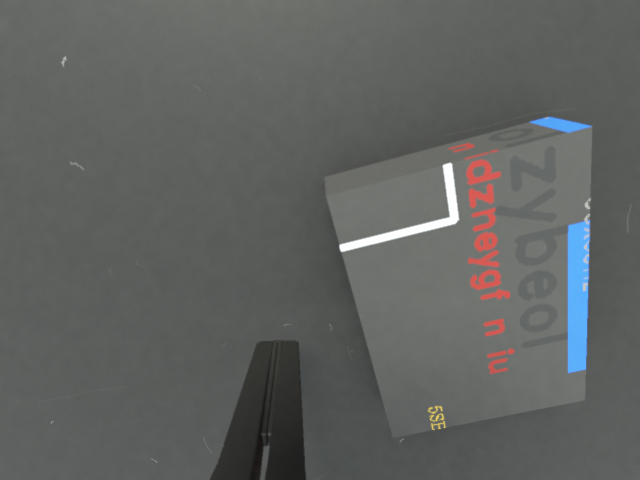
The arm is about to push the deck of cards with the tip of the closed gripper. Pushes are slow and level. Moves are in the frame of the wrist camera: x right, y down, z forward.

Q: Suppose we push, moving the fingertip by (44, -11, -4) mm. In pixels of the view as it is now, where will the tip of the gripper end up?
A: (436, 309)

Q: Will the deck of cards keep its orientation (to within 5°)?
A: Yes

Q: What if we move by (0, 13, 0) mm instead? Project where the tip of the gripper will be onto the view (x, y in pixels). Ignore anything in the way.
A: (278, 391)
